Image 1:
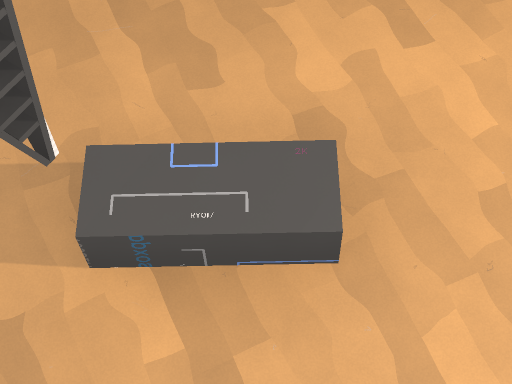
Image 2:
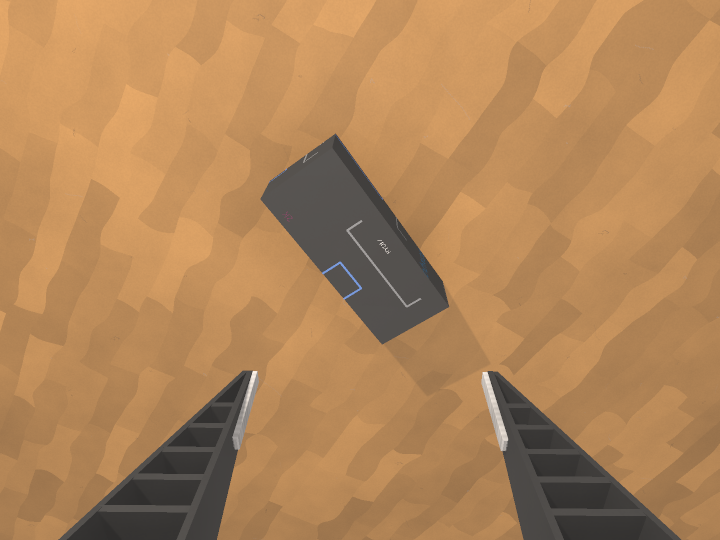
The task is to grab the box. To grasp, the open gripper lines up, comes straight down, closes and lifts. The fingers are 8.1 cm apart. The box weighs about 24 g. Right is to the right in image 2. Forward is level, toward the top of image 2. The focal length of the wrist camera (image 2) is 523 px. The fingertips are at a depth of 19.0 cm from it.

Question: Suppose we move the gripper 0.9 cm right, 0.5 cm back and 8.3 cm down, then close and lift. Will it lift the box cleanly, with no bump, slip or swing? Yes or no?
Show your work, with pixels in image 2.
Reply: Open fingertips: [307, 277] and [467, 277]
Their height above the table: 1.0 cm
Way in: clear.
The fingers overlap it by 1.5 cm from their tips.
Width at the pads: 5.2 cm
Once gripped, the pads press on it about 25° from head-on.
Weight: about 24 g
Center of mass: [360, 244], 2.4 cm horizontally from the middle of where it's gripped
The pads can hold that.
Answer: Yes

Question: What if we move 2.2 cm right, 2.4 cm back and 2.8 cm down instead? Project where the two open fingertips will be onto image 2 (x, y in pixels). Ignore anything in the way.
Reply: [325, 377] and [514, 378]

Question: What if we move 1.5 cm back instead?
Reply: [262, 407] and [477, 408]

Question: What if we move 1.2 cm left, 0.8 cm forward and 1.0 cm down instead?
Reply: [230, 341] and [446, 342]

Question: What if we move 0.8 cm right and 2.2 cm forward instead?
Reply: [275, 327] and [511, 327]
